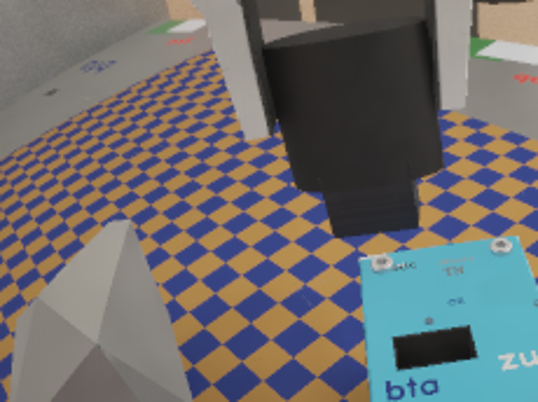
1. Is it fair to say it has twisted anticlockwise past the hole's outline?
No

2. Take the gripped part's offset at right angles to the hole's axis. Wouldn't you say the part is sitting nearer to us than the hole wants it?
No

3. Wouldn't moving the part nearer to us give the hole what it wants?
Yes

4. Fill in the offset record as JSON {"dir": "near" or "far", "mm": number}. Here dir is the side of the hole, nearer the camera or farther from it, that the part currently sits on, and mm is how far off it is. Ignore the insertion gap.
{"dir": "far", "mm": 6.6}

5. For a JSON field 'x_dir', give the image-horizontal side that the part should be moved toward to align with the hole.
right

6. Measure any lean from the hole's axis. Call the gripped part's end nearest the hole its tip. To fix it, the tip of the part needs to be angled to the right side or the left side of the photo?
It needs to be angled to the left side.

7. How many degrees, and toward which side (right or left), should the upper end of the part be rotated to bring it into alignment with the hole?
3° to the right

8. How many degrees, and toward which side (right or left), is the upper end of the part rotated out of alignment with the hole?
3° to the left

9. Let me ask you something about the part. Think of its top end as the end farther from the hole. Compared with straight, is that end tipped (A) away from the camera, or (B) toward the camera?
A

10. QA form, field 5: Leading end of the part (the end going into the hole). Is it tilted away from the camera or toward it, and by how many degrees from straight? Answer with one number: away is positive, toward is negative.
-4°

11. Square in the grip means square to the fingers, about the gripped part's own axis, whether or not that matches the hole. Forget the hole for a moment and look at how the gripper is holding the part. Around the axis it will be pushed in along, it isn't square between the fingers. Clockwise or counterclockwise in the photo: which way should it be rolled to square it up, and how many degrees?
counterclockwise, 7 degrees

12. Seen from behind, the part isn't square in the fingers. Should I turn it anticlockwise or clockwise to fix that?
anticlockwise
